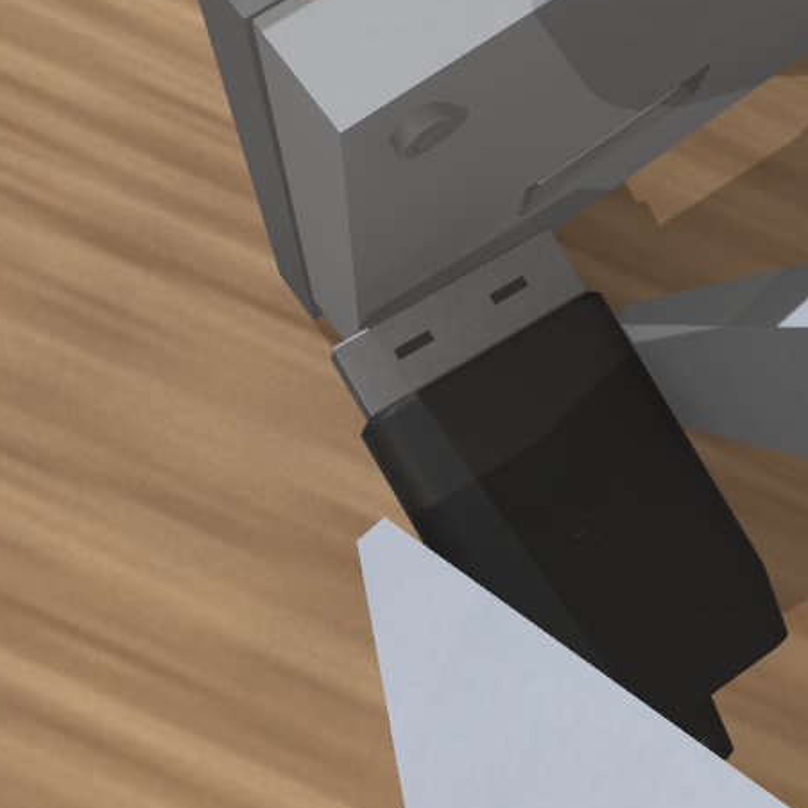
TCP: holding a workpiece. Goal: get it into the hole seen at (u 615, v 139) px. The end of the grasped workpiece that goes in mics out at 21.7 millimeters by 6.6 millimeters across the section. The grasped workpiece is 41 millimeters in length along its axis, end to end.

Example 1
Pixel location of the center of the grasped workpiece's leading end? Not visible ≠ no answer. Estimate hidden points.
(438, 291)

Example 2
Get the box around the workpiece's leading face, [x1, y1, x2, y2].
[329, 225, 548, 357]

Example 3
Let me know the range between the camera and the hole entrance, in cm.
11.2 cm

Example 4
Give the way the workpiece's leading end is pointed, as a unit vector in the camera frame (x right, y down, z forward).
[-0.51, -0.86, 0.06]

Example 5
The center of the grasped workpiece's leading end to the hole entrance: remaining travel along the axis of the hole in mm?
2.9 mm

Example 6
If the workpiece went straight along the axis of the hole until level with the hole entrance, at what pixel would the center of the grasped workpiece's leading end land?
(418, 266)

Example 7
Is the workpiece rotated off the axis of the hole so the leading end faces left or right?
Right

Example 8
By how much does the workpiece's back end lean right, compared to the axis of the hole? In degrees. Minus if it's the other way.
-8

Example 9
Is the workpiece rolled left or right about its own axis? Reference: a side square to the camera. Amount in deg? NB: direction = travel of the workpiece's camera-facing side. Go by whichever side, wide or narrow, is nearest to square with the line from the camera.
Right, 11 degrees

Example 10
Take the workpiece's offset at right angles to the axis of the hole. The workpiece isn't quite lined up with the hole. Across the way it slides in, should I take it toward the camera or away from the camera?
away

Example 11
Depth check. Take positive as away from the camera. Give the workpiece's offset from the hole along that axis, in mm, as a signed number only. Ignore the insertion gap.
-9.9

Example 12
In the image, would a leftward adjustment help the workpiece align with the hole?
No

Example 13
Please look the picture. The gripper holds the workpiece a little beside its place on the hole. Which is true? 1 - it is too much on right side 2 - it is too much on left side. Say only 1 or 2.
2

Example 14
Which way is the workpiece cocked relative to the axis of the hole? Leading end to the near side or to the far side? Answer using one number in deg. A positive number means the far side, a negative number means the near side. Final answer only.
-6

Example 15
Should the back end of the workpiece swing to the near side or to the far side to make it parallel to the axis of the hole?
Near side
